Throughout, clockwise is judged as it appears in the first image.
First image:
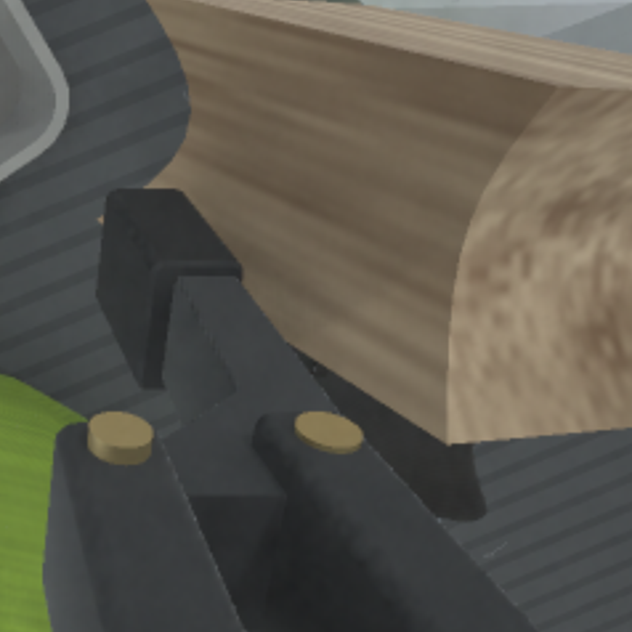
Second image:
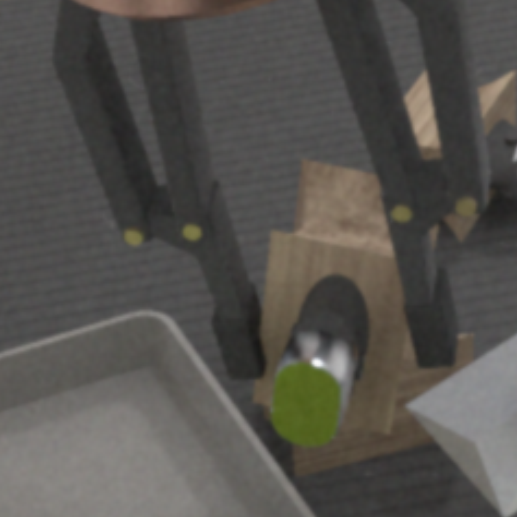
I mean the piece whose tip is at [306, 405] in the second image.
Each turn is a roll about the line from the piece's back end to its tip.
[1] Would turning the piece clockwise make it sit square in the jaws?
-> Yes
